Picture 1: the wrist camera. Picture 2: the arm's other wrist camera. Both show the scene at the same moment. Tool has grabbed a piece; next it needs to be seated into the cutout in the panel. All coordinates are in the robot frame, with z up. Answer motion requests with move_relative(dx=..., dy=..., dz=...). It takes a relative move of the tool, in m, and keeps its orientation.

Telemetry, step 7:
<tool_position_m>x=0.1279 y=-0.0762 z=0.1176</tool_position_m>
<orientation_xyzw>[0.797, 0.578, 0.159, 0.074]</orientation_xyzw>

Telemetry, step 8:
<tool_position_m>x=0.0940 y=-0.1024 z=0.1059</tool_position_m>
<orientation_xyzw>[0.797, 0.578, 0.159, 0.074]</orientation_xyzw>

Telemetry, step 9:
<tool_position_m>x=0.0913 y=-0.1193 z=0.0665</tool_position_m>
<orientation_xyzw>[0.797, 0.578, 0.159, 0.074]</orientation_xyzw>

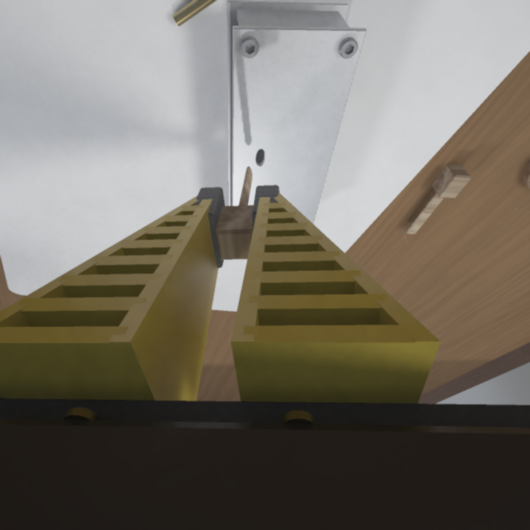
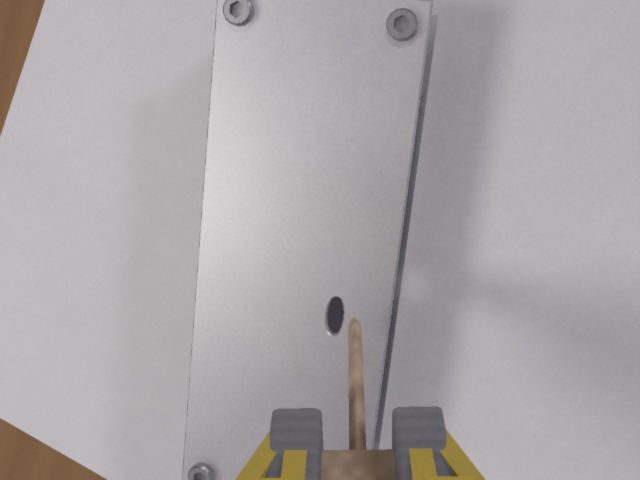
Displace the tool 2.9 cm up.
move_relative(dx=0.0000, dy=0.0000, dz=0.0290)
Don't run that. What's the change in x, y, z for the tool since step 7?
x=-0.0366 y=-0.0431 z=-0.0511
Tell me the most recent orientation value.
[0.797, 0.578, 0.159, 0.074]
